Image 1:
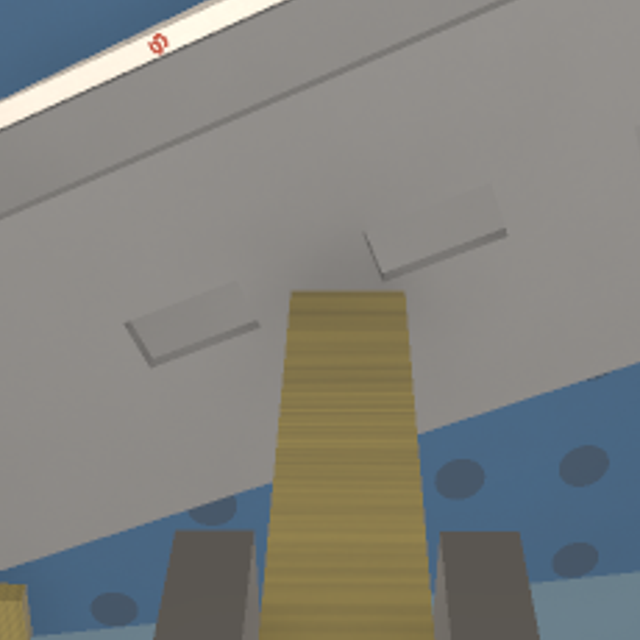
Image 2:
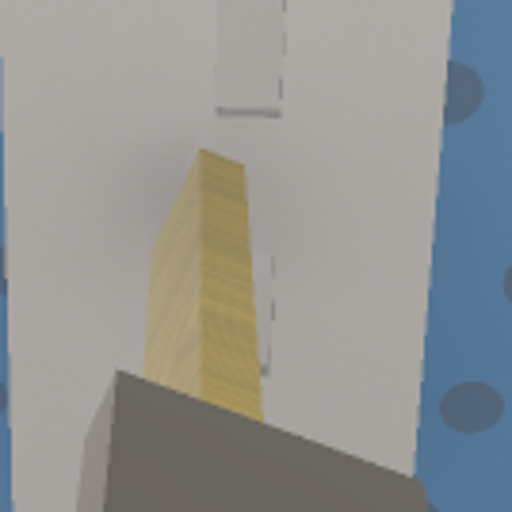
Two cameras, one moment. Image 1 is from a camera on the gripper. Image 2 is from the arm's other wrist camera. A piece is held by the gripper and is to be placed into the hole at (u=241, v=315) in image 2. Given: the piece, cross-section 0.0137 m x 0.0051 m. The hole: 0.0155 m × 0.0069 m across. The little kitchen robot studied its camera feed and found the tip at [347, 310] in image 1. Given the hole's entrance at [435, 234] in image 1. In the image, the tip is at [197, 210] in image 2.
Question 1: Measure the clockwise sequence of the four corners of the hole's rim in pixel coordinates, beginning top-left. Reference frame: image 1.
[362, 231], [491, 182], [508, 236], [382, 282]
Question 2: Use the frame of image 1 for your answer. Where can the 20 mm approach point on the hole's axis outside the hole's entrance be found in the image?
[448, 320]
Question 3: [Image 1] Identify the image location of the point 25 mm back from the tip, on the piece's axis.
[347, 424]
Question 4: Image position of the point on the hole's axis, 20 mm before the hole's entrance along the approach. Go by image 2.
[241, 420]
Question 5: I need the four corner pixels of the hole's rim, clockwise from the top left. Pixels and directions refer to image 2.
[211, 252], [275, 254], [269, 377], [208, 375]
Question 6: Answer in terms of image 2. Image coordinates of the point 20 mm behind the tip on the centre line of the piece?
[197, 303]
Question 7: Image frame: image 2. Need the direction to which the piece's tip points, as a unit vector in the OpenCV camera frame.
[0.00, -0.33, 0.94]
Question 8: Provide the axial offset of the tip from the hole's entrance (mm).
0.3
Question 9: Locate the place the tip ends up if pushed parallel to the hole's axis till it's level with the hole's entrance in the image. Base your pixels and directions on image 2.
[197, 208]
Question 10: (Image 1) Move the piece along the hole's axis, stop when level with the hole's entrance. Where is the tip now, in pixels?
[347, 309]
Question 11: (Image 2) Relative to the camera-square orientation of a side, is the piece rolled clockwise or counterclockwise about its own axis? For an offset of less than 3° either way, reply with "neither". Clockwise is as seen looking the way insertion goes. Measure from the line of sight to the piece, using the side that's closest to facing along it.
clockwise
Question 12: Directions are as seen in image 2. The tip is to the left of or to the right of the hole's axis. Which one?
left
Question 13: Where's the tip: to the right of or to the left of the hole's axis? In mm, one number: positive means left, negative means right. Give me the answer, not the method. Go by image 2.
5.1
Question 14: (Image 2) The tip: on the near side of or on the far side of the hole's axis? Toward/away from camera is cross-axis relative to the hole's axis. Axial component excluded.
near side
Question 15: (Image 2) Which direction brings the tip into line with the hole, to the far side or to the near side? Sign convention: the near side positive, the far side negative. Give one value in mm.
-13.0
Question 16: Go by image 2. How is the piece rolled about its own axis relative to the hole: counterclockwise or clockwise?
clockwise
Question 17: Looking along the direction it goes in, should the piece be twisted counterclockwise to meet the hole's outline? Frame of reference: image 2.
Yes.
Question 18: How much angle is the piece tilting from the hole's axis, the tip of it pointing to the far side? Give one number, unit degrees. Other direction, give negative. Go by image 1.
1
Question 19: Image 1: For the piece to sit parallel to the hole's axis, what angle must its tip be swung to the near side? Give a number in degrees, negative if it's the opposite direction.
1
